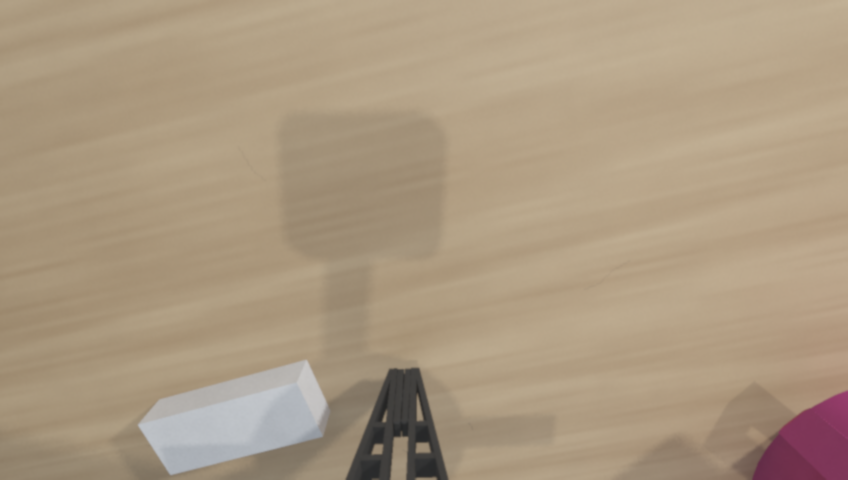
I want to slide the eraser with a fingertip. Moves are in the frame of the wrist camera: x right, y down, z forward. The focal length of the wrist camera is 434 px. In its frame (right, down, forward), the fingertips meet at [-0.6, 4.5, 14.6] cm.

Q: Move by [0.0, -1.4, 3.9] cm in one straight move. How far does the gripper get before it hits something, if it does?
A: About 0.7 cm
